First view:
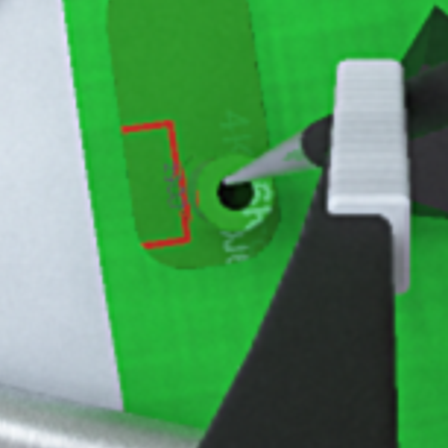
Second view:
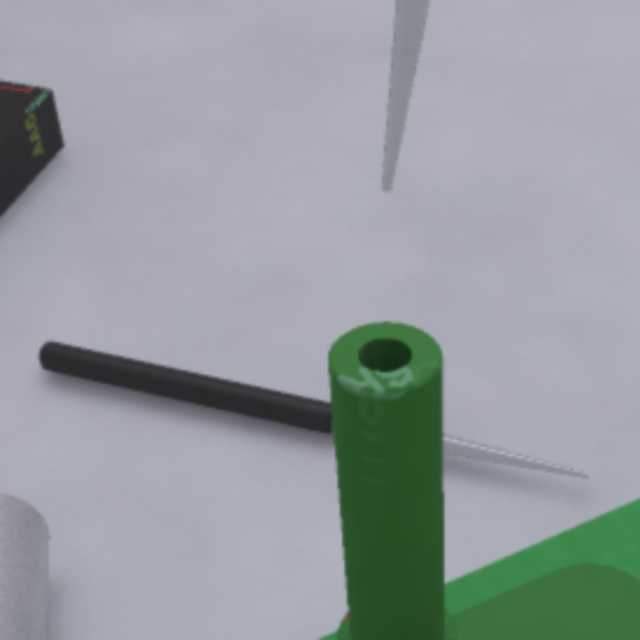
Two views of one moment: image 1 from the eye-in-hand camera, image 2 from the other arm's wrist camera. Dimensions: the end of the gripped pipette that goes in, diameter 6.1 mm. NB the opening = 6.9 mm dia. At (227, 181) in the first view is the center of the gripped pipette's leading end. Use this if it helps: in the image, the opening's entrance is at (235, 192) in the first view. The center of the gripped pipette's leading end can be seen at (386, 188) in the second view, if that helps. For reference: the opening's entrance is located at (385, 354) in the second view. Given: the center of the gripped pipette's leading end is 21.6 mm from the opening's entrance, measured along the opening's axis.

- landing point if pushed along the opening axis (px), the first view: (219, 181)
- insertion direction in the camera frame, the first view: [-0.15, 0.16, 0.98]
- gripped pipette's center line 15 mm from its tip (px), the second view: (402, 78)
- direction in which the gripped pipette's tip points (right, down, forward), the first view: [-0.32, 0.24, 0.92]
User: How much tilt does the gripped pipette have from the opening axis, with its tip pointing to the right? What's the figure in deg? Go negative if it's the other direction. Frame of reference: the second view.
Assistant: -8
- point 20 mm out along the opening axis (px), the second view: (379, 216)
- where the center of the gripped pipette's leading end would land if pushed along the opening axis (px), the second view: (392, 337)
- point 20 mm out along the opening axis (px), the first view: (244, 193)
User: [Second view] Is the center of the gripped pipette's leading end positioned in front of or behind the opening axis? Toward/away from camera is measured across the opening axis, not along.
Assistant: behind
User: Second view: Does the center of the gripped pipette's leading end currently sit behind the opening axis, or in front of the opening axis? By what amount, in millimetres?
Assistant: behind, 3.4 mm
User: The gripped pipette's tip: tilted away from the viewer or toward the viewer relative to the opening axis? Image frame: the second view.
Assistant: away
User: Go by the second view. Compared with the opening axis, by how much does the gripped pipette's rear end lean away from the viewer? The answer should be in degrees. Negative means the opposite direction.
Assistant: -8
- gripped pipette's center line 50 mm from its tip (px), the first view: (316, 146)
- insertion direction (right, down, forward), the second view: [-0.01, 0.66, 0.75]
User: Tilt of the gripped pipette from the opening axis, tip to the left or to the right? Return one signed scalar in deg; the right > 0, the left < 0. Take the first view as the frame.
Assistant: -10
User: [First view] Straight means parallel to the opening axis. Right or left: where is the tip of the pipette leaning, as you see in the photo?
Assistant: left
